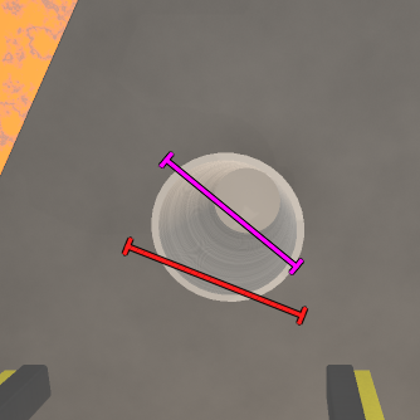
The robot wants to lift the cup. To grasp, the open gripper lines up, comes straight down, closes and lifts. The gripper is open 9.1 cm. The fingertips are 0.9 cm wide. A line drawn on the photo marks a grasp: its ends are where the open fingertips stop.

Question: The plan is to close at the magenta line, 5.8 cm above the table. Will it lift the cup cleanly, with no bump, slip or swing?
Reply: Yes
